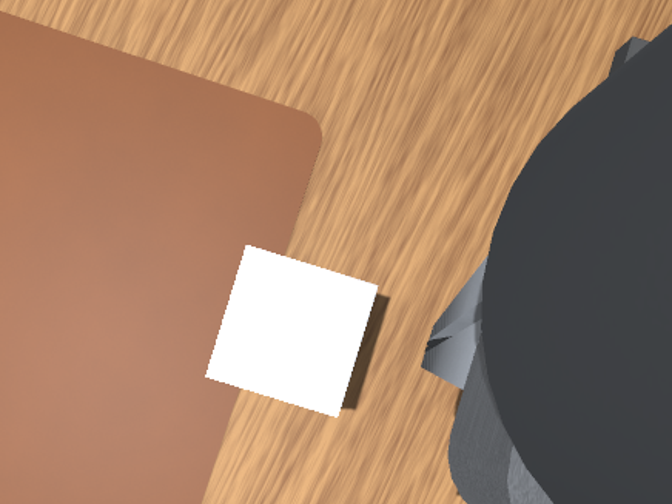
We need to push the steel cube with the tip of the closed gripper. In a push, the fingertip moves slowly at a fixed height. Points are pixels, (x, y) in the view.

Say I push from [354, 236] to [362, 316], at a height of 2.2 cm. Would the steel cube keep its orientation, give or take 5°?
No.
